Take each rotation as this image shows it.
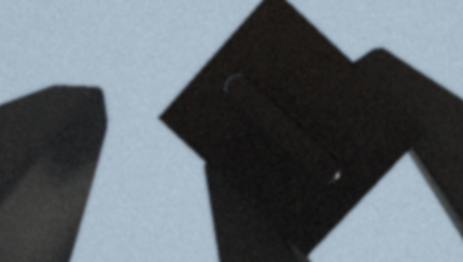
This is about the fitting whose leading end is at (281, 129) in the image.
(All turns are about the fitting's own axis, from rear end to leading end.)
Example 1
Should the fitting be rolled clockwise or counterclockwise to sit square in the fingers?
Clockwise
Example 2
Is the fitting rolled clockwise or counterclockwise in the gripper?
Counterclockwise
